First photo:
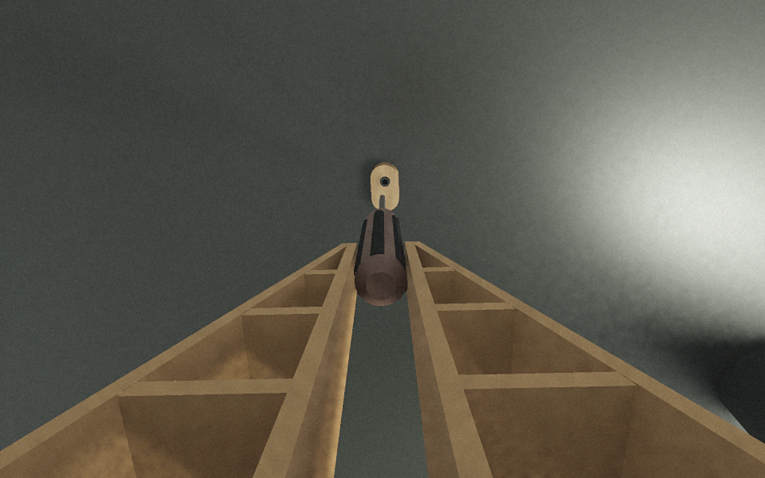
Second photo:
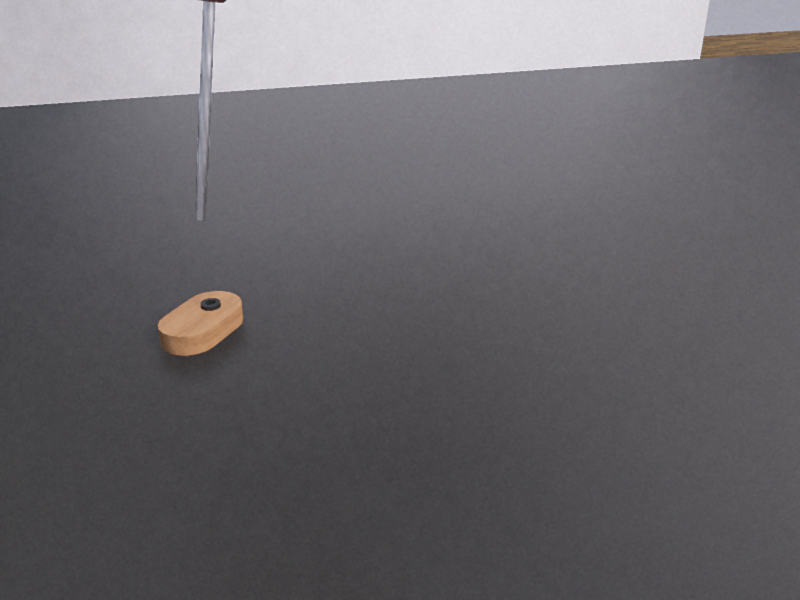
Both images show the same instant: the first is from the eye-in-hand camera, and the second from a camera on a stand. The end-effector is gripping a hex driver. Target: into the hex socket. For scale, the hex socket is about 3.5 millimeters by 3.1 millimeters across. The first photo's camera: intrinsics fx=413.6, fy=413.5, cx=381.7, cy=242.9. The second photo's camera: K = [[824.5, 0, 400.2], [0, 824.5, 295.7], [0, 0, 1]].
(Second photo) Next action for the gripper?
Tilt the hex driver's tail end 8.7° to the left and 5.0° nearer to the camera, pivoting on its tip. Then slide it straight in.
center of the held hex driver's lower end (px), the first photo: [382, 197]
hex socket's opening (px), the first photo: [384, 182]
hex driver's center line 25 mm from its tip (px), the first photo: [382, 206]
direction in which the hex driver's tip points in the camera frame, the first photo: [0.00, -0.28, 0.96]
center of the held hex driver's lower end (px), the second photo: [200, 219]
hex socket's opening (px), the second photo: [210, 302]
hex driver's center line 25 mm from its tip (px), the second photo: [203, 132]
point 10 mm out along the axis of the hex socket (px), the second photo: [206, 272]
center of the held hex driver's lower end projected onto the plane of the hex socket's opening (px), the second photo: [210, 302]
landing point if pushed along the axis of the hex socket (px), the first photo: [385, 182]

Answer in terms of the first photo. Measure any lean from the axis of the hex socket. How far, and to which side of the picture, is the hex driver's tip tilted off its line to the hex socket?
1.6° to the left

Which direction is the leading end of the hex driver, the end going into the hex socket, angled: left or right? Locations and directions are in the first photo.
left
